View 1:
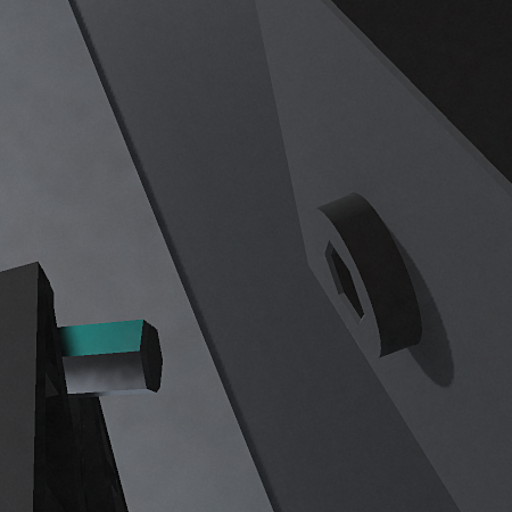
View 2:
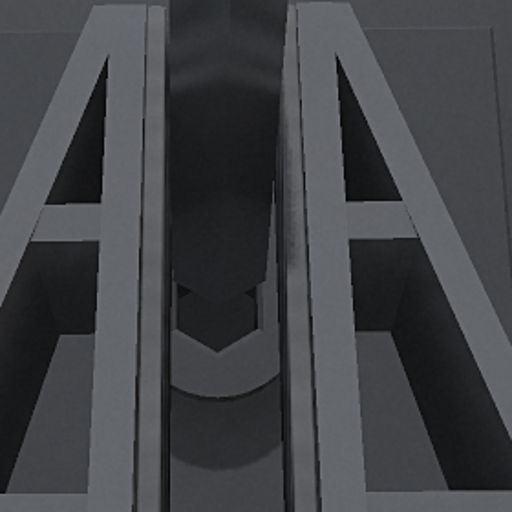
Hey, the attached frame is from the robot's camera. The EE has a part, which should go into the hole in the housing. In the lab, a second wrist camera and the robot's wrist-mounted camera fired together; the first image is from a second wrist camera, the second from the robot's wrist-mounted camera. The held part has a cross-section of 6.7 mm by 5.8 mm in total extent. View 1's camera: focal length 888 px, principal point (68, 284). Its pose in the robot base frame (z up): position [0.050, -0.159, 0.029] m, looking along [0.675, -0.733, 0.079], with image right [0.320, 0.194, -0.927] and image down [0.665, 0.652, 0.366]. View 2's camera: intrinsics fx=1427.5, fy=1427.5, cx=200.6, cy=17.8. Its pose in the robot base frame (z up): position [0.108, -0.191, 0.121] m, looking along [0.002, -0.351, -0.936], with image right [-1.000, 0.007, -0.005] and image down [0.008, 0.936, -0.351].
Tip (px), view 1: (154, 356)
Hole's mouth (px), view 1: (343, 283)
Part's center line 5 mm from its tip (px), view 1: (98, 360)
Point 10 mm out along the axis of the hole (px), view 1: (229, 327)
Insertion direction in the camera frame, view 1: [0.93, -0.37, -0.08]
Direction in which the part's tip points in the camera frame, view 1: [0.94, -0.10, -0.32]
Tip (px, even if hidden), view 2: (218, 261)
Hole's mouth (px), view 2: (217, 304)
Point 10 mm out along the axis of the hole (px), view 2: (217, 280)
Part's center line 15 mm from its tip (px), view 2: (223, 116)
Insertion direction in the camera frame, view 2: [0.00, 0.35, 0.94]
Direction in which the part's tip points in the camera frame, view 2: [-0.01, 0.66, 0.75]
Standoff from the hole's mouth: 16.7 mm
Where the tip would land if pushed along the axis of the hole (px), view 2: (217, 304)
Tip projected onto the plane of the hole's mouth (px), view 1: (343, 283)

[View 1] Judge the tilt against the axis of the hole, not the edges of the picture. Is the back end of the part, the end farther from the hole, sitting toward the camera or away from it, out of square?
Away from it

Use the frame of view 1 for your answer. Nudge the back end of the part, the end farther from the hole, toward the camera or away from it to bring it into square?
Toward the camera

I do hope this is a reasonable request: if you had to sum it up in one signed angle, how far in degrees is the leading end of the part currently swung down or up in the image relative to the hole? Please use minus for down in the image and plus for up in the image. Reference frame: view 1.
-16°

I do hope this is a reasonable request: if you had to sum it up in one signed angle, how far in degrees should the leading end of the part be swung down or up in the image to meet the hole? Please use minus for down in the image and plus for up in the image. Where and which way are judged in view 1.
+16°

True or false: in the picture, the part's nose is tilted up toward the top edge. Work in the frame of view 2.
False

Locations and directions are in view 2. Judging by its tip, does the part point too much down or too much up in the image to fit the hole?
down
